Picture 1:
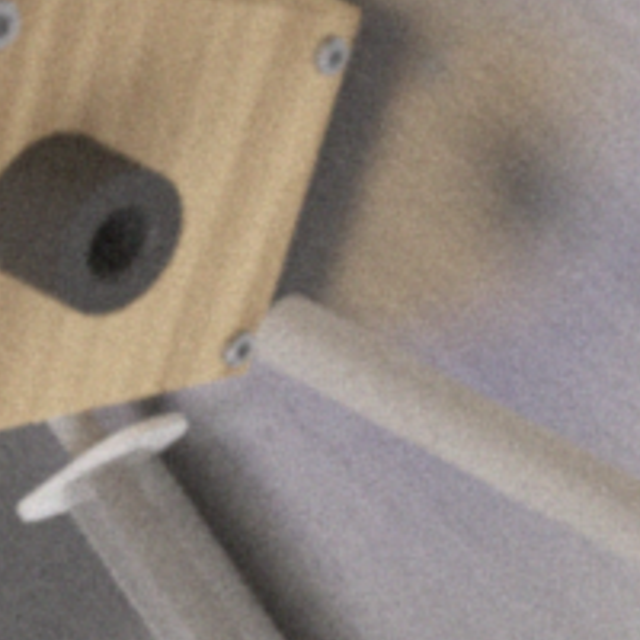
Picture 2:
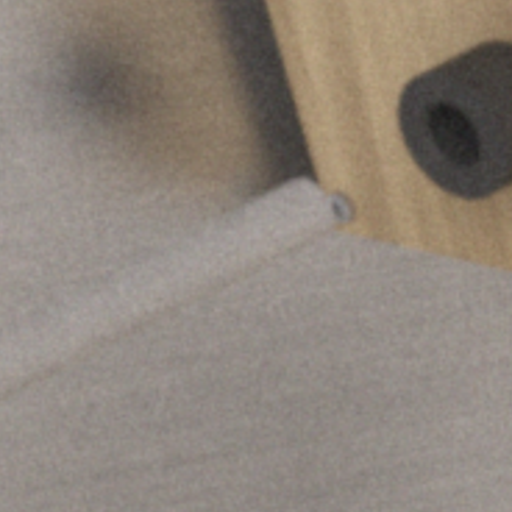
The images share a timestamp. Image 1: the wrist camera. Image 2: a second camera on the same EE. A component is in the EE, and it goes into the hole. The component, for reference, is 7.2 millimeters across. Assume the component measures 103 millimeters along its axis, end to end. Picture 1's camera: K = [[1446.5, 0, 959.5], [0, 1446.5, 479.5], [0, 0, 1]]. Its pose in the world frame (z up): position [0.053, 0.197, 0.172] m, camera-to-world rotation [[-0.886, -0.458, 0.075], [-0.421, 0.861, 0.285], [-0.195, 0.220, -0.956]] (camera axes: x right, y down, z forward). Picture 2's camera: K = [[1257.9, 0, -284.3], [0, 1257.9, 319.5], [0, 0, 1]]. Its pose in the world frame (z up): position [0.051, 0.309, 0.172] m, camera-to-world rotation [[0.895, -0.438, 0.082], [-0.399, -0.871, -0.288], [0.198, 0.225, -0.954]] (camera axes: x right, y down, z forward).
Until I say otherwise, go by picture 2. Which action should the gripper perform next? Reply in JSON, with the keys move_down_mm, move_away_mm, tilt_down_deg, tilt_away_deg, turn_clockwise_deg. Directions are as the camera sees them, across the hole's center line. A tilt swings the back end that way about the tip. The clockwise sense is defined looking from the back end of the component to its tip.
{"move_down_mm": -0.1, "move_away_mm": 0.1, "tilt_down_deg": 0, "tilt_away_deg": 1, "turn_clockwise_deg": 0}
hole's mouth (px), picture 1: x=123, y=244
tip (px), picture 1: x=281, y=328
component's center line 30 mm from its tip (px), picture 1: x=545, y=471
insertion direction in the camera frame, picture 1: [-0.89, -0.46, 0.08]
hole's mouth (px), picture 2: x=449, y=136
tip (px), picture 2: x=311, y=207
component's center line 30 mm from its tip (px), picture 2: x=80, y=323
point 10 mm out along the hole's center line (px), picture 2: x=374, y=174
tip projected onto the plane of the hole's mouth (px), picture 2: x=450, y=137
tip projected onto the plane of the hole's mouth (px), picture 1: x=121, y=244
